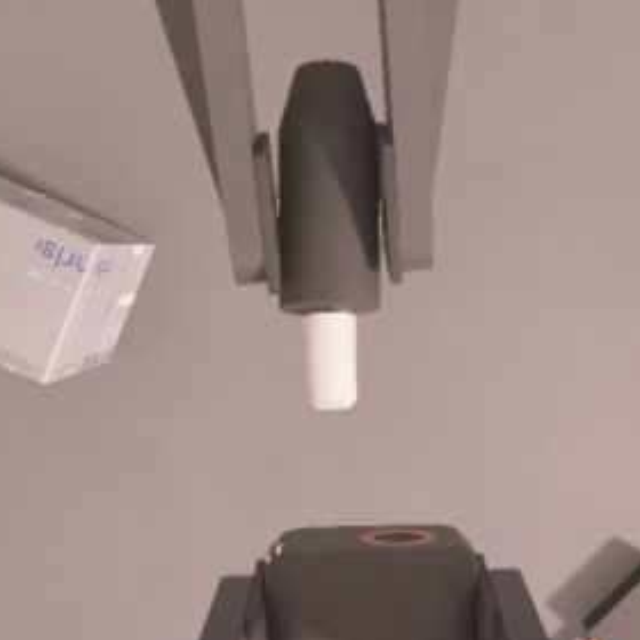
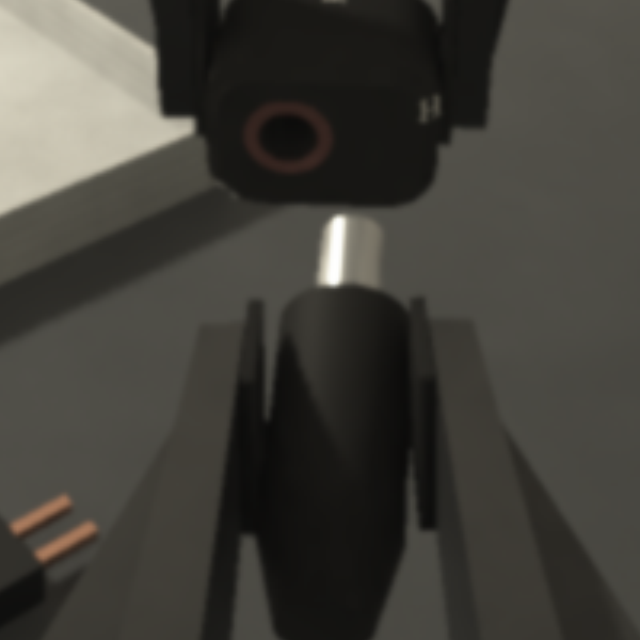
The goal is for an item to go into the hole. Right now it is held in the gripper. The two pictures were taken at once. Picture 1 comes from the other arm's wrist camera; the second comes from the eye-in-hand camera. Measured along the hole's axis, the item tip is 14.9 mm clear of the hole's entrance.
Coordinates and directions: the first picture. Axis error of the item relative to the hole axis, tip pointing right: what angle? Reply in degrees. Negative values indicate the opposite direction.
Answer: -1
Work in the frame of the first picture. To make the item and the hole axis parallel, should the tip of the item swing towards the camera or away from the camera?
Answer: Away
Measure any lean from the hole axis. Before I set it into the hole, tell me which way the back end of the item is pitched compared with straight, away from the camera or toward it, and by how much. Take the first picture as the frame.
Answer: Away from the camera by 7°
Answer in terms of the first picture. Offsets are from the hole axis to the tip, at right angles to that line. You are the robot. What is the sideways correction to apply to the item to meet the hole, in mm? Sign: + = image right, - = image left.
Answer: +7.1 mm
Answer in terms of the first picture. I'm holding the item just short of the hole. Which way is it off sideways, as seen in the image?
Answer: Left.
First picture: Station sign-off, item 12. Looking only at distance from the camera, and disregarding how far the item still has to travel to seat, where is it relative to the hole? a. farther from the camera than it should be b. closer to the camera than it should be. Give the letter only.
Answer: b
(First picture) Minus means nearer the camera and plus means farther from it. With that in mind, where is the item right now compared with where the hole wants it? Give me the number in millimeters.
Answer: -1.1 mm
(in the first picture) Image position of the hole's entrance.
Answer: (398, 537)
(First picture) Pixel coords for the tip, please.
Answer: (331, 407)
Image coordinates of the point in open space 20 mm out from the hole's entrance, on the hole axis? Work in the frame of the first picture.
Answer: (394, 359)
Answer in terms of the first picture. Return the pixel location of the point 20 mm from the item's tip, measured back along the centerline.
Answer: (329, 229)
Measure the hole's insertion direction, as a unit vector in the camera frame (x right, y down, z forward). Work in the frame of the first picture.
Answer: [0.02, 1.00, 0.05]
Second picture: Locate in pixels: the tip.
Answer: (354, 229)
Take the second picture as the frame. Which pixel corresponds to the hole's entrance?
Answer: (288, 137)
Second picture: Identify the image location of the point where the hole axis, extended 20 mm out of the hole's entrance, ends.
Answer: (269, 275)
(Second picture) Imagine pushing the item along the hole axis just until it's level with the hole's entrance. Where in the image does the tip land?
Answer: (360, 130)
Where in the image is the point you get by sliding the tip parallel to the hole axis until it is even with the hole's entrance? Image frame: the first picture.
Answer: (334, 541)
